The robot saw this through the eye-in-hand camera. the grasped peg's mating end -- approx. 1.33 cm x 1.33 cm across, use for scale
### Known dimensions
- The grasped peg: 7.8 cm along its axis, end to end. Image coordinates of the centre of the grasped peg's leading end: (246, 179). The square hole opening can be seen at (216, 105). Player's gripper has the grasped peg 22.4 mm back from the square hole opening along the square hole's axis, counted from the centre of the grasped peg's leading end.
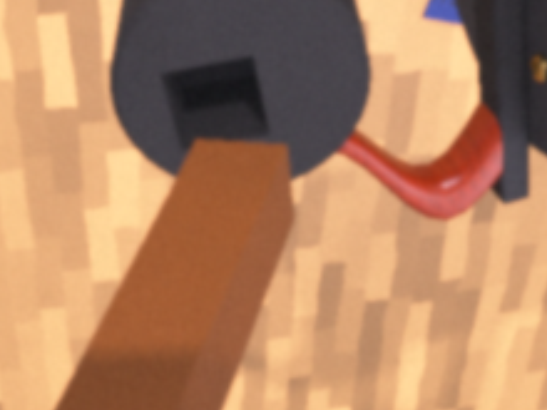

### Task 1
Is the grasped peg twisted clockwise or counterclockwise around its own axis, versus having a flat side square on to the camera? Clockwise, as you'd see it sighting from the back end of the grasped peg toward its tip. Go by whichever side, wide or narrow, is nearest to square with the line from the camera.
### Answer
counterclockwise
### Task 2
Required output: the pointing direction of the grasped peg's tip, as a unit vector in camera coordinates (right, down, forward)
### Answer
[0.34, -0.66, 0.68]
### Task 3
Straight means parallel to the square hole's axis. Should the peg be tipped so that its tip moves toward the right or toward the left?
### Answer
Its tip should move toward the left.
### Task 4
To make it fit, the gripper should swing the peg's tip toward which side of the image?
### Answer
Left
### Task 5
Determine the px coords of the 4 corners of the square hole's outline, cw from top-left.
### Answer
(159, 73), (253, 55), (270, 134), (181, 150)
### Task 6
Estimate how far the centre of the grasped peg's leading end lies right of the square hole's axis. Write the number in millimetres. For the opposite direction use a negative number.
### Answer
4.5
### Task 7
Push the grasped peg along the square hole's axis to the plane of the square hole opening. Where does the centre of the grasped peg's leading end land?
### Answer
(243, 98)
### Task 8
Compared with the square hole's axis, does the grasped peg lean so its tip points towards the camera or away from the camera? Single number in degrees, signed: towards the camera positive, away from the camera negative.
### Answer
3
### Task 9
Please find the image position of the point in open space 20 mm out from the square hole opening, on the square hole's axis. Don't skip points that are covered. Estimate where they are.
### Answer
(215, 176)
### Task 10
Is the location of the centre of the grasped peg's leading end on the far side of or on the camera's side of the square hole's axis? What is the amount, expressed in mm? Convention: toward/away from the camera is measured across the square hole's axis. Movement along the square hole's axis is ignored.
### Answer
1.0 mm to the camera's side
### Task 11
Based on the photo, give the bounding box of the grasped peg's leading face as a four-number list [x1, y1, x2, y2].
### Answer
[196, 139, 295, 218]
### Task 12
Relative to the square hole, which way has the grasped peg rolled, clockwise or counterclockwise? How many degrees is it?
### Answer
4° clockwise
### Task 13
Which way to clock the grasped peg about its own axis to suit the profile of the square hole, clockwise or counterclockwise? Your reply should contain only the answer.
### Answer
counterclockwise
